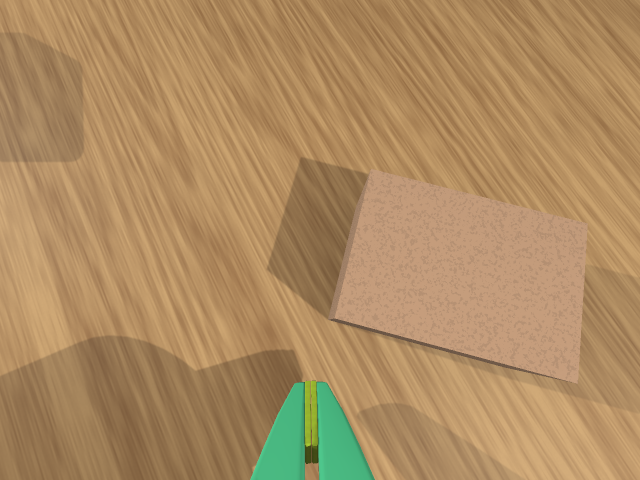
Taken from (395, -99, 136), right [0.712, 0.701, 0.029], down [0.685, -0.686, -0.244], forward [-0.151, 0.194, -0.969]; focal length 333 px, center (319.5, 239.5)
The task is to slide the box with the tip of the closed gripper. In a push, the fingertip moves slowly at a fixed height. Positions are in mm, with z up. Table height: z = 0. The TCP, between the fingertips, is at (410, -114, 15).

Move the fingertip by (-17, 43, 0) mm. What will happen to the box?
It slides, and turns clockwise by about 25° (seen from above).

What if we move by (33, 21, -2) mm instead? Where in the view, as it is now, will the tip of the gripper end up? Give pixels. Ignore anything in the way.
(424, 413)

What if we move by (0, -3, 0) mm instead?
(303, 396)
